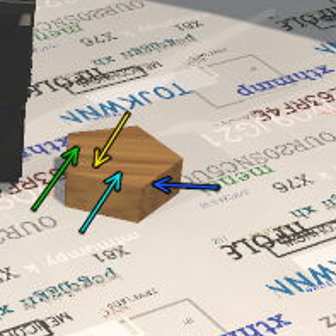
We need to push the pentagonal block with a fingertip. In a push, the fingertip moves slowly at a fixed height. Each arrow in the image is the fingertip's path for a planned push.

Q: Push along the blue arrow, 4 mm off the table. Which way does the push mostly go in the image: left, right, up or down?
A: left

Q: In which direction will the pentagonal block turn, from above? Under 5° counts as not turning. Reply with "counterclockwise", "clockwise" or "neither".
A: neither
